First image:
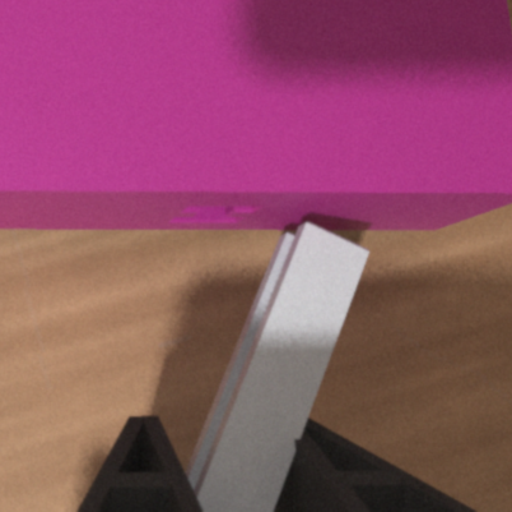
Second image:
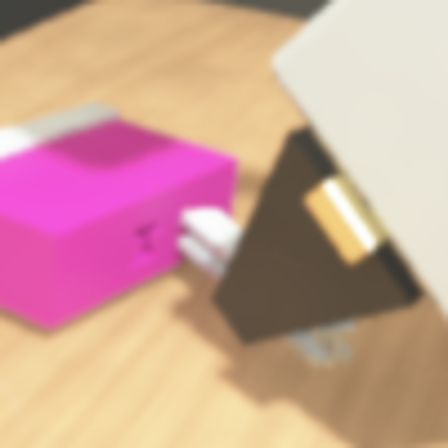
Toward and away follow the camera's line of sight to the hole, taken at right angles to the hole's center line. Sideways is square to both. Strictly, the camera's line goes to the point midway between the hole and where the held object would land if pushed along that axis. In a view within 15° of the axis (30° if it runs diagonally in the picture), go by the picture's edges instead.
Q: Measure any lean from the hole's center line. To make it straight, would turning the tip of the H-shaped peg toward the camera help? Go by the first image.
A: Yes

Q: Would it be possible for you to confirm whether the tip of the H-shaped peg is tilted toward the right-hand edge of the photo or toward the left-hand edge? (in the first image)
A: It is tilted toward the right-hand edge.

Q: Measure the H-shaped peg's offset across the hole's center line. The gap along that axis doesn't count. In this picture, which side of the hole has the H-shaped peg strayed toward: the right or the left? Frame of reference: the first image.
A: It has strayed toward the right.

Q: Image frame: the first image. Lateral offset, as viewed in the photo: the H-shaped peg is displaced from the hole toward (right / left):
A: Right
